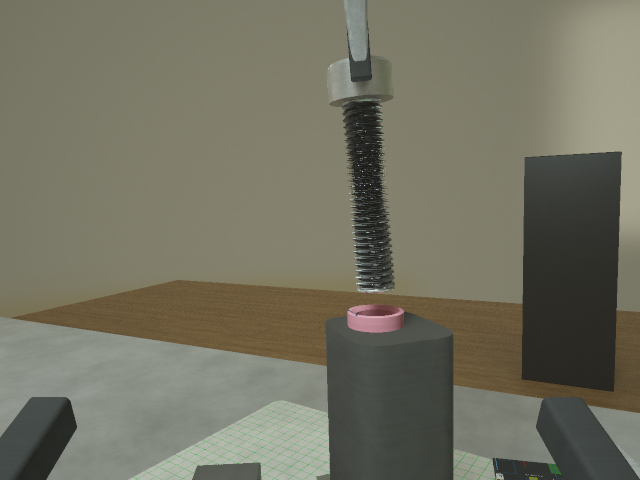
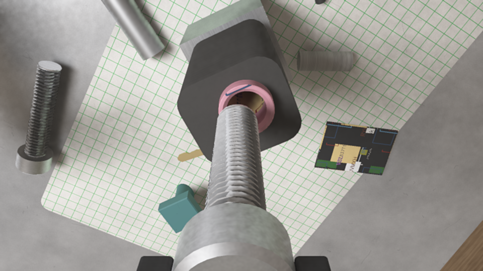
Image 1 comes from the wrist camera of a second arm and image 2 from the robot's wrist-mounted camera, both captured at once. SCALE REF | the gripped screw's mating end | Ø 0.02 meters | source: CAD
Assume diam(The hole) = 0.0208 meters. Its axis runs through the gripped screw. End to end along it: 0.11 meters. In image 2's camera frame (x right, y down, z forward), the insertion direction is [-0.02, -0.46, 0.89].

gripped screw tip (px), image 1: [375, 288]
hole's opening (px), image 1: [375, 310]
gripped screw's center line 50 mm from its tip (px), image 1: [368, 189]
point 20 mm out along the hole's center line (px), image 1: [374, 272]
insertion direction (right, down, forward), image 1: [0.03, 0.99, 0.10]
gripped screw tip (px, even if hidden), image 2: [237, 122]
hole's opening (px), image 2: [246, 111]
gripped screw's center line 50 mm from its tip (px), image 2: [236, 173]
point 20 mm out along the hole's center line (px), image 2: [248, 128]
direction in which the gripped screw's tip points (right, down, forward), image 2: [0.00, -0.41, 0.91]
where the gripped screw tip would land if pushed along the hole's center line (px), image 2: [237, 112]
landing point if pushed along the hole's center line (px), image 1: [376, 312]
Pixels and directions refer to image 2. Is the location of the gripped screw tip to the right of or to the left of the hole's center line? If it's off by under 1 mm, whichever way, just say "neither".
left
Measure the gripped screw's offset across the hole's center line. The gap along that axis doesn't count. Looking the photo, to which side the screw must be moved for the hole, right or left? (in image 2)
Right
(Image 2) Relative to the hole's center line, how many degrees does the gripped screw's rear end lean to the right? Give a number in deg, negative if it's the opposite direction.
-1
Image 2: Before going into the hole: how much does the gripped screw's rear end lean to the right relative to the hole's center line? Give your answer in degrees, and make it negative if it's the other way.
-1
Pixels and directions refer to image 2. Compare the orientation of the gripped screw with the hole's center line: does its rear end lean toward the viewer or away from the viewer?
toward
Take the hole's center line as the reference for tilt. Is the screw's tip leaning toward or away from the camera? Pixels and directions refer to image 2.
It's leaning away from the camera.
